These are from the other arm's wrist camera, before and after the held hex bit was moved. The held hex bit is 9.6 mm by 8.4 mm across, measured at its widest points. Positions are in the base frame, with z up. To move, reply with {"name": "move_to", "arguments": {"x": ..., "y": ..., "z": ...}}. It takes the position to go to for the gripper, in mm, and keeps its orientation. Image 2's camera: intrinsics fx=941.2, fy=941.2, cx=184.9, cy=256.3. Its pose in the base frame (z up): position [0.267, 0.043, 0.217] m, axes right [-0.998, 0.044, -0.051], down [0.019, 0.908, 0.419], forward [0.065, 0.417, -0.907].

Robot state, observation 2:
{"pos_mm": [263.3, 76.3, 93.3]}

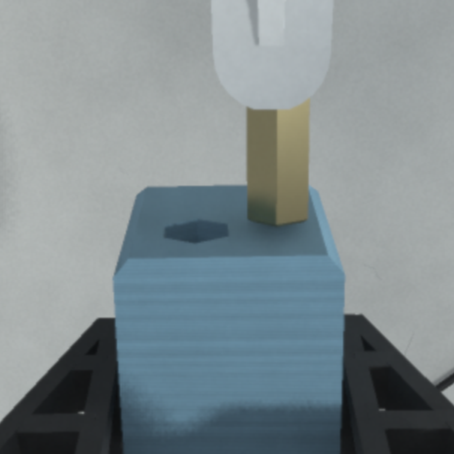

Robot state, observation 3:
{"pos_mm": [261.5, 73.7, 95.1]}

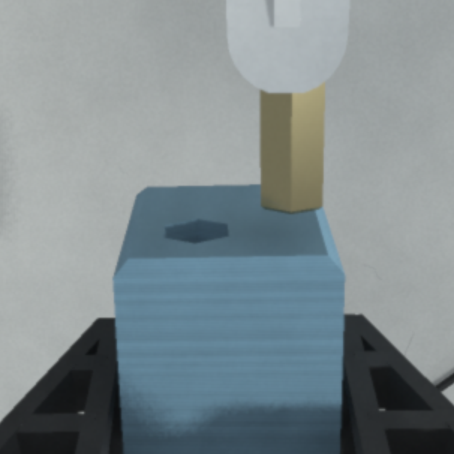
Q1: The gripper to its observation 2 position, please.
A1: {"name": "move_to", "arguments": {"x": 263.3, "y": 76.3, "z": 93.3}}
